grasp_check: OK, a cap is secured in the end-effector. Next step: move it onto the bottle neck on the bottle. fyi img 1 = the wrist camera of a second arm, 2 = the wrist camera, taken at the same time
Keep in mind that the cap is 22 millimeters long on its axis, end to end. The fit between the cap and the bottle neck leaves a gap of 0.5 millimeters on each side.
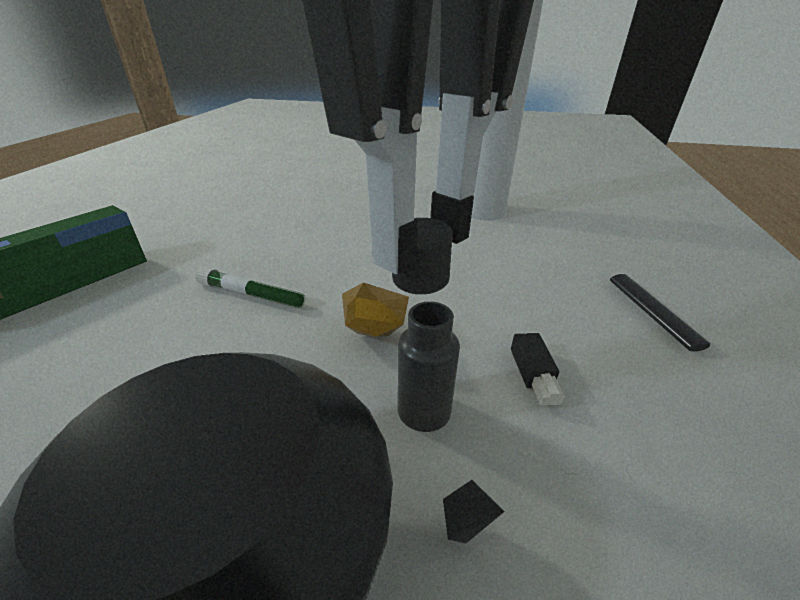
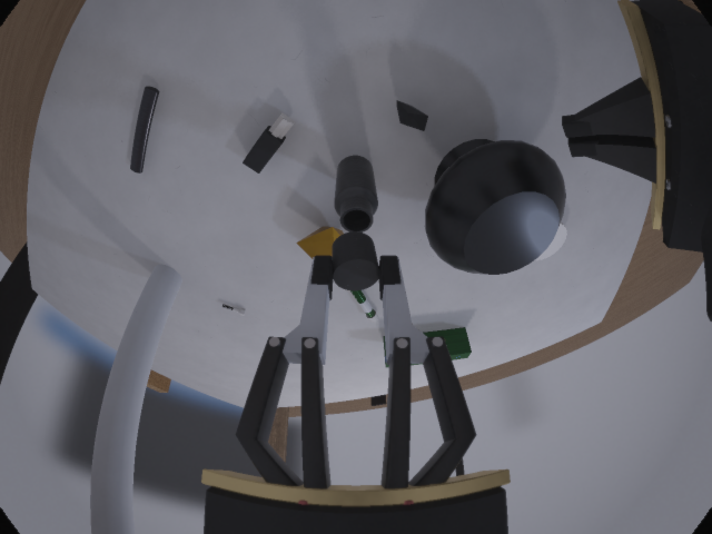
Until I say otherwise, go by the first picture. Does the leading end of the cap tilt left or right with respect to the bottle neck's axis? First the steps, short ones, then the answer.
Leading end at (420, 277)
20 mm back along its center line: (421, 237)
If it were straight, that would be at (422, 235)
The difference has a component of 1.5 px left
At about 2.47 px/mm, that's 1.5 / 2.47 = 0.6 mm
Its back end leans asin(0.6 / 20) = 2° that way, so its leading end points right
Answer: Right

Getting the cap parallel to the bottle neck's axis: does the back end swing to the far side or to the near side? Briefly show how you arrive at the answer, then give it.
If it were straight, the cap would be seen about 58° from end-on
It's seen about 54° from end-on
Its back end leans 58 - 54 = 4° to the near side, so its leading end points to the far side
Answer: Far side

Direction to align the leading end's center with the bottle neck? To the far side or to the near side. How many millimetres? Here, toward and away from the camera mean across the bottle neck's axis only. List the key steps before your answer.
The first picture: leading end at (420, 277), bottle neck at (431, 314)
The second picture: leading end at (353, 247), bottle neck at (356, 221)
Let g be the gap along the axis, d the offset away from the first picture's camera, and s the offset to the right in the first picture
s ≈ -5.4 mm
In the first picture it looks 15.8 mm out along the axis: 0.8 g + 0.61 d + 0.01 s = 15.8
In the second picture it looks -2.6 mm across the axis (right is positive): -0.8 d - 0.59 s = -2.6
Solving: g = 14.3 mm, d = 7.2 mm
Answer: 7.2 mm to the near side

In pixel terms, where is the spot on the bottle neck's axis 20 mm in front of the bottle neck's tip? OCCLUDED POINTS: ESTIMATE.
(433, 275)

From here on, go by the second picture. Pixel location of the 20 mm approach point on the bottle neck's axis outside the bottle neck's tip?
(357, 243)

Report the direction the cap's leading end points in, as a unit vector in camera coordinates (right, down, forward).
[-0.09, -0.72, 0.68]

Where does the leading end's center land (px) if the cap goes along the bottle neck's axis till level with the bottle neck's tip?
(352, 232)

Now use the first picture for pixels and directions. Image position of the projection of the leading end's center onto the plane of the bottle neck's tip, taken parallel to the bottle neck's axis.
(419, 303)
